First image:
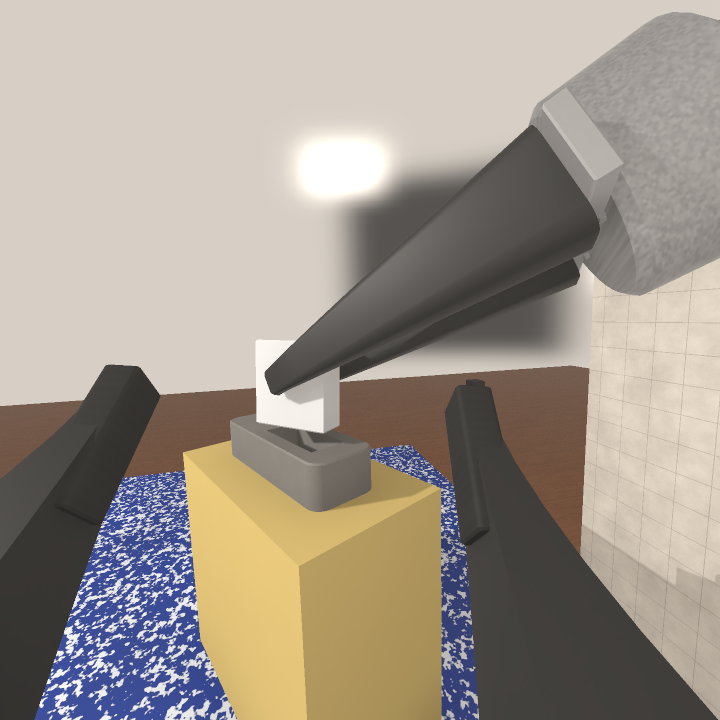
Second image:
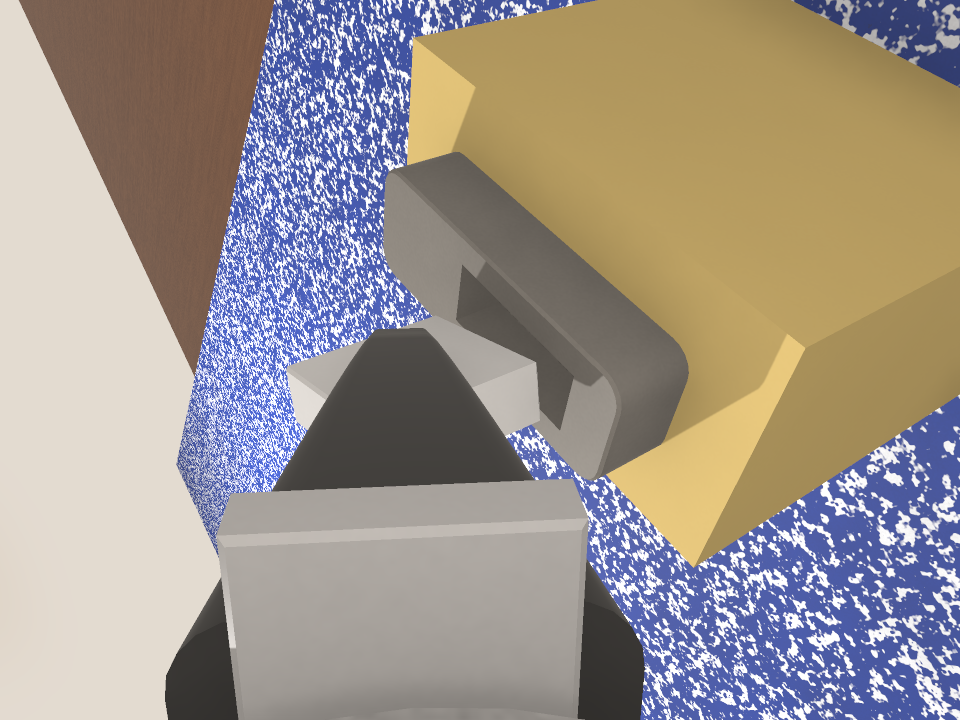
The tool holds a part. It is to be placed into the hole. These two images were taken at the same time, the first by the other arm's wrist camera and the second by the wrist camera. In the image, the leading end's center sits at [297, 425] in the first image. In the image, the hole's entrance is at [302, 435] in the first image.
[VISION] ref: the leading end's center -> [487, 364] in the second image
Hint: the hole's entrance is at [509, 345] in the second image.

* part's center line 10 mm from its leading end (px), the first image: [297, 403]
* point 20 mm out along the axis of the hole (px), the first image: [300, 394]
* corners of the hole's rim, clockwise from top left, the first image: [266, 430], [296, 423], [343, 442], [311, 452]
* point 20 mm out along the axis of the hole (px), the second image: [434, 377]
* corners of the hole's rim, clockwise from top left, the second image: [462, 264], [574, 376], [560, 430], [455, 319]
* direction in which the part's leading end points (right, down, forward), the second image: [0.81, -0.31, 0.50]
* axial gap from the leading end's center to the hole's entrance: 0.0059 m
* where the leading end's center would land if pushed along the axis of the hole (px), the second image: [508, 354]
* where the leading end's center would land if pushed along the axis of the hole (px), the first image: [298, 437]

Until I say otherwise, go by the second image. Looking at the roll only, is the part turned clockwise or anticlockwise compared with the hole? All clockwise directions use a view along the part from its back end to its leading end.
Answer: anticlockwise

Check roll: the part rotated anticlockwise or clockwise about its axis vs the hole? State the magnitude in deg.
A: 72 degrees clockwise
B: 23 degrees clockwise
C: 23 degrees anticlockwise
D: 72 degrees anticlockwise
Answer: C

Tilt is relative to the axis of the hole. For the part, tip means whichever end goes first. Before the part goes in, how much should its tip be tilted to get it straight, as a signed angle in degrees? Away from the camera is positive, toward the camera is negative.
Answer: -2°

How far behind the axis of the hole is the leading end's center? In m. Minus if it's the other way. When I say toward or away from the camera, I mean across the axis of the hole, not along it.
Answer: +0.0020

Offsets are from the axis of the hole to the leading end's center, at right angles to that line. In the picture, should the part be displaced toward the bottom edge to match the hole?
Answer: No

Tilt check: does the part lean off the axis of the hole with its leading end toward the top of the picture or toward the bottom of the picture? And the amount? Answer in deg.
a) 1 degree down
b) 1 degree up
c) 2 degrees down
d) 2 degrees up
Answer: c

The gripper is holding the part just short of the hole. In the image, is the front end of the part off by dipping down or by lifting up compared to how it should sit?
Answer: down

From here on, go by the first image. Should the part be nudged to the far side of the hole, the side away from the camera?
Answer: Yes

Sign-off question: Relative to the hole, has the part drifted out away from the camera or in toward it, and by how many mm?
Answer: In toward the camera, 1.5 mm
